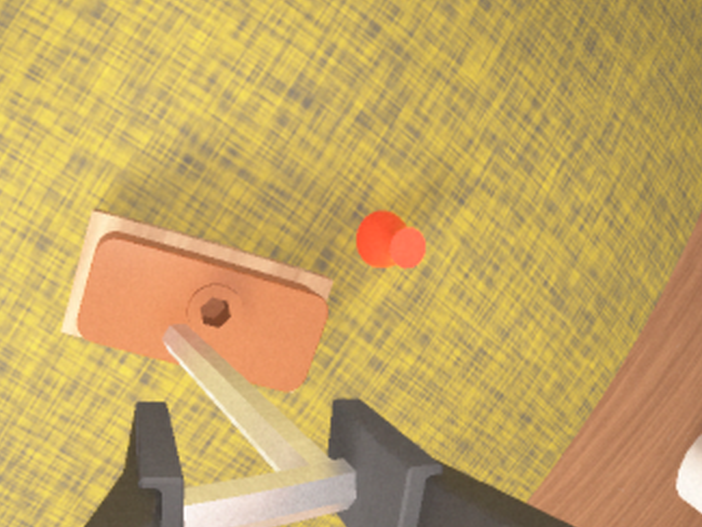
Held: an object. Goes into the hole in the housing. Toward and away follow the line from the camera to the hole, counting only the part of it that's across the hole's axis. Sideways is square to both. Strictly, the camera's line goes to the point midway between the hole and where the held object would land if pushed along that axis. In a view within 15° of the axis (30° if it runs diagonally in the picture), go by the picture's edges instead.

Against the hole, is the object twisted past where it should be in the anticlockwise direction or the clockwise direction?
anticlockwise
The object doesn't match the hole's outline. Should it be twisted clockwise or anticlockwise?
clockwise
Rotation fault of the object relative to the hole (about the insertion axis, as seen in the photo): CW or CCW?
CCW
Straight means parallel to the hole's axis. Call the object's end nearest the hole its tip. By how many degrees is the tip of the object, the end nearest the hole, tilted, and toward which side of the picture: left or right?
12° to the left
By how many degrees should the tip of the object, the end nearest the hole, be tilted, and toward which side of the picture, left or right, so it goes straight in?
12° to the right
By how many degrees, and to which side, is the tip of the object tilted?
12° to the left
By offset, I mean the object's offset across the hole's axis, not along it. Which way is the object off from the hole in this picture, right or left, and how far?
Left, 13 mm
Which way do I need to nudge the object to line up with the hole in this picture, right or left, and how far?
Right, 13 mm
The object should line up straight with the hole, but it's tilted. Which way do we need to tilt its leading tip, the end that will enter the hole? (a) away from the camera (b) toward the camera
a
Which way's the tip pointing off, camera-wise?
Toward the camera.
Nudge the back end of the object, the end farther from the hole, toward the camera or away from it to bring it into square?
Toward the camera
